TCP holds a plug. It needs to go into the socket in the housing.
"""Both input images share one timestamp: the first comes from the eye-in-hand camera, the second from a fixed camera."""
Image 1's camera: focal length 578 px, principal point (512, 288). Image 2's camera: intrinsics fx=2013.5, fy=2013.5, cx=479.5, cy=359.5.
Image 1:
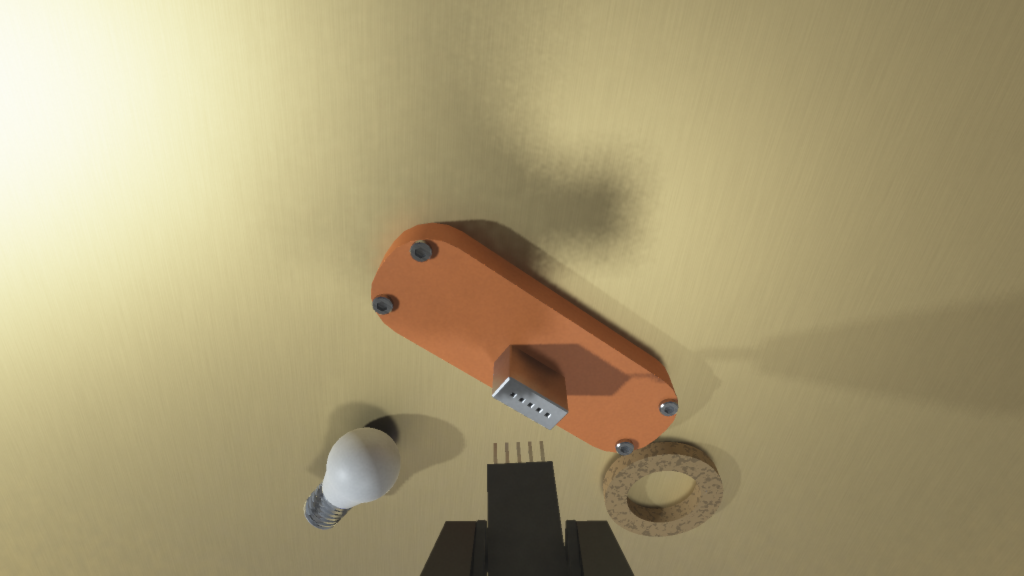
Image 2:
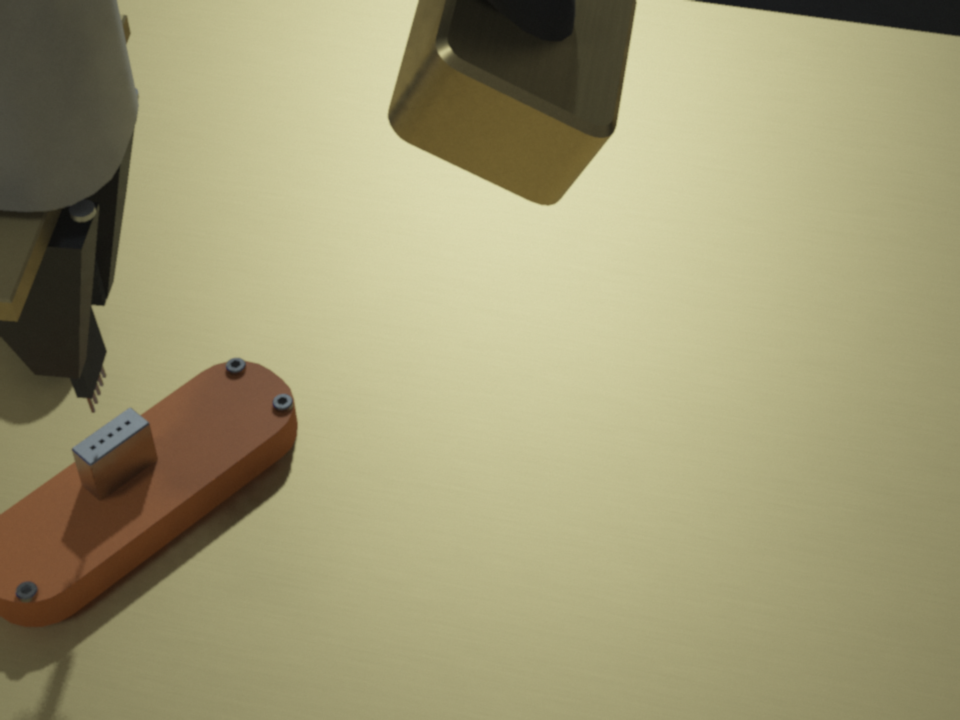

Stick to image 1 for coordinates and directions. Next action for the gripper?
Swing the plug's rear end 3 degrees to the left, pivoting on its tip. Turn it 37 degrees clockwise, as seen from its rear end. Shift the plug 2.9 mm to the right and 1.5 mm toward the viewer. Then push it straight in.
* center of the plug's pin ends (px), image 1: (518, 443)
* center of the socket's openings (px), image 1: (530, 405)
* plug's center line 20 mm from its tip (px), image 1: (523, 520)
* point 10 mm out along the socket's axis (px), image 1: (531, 434)
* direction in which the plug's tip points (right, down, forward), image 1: [-0.04, -0.51, 0.86]
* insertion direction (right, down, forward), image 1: [0.01, -0.48, 0.88]
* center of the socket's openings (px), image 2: (110, 435)
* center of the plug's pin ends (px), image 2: (99, 394)
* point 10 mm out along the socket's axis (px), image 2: (102, 407)
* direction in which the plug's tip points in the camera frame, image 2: [0.07, 0.63, 0.77]
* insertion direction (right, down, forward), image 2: [0.03, 0.67, 0.74]
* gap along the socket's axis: 11.0 mm
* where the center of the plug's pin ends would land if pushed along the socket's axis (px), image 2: (107, 425)
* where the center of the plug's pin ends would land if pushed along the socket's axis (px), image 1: (518, 410)
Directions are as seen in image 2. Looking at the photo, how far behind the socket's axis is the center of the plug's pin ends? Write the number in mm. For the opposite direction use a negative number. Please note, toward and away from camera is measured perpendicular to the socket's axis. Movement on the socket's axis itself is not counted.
+3.3
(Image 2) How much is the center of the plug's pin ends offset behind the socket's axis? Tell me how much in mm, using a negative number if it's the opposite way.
+3.3
